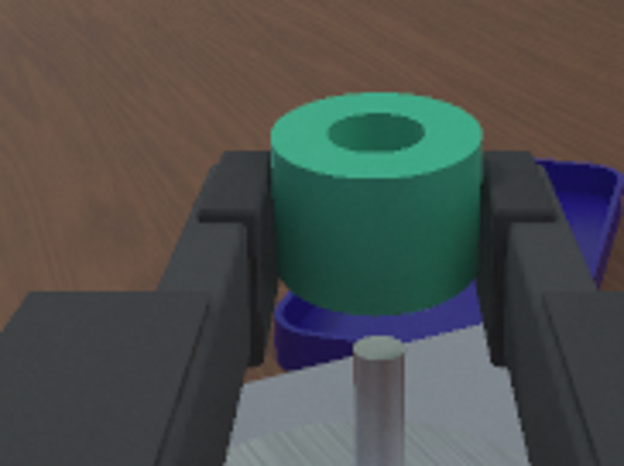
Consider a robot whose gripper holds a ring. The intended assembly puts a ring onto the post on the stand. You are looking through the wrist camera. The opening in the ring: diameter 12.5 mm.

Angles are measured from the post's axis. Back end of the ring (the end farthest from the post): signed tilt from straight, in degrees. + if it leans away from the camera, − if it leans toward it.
-5.8°
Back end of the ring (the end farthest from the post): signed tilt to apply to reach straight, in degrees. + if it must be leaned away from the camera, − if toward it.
5.8°
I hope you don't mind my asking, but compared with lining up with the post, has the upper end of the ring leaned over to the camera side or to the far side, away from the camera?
Camera side
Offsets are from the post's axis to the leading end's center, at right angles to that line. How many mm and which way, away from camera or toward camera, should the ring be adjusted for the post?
4 mm toward the camera.
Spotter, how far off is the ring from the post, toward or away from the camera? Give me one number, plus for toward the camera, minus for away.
-4 mm
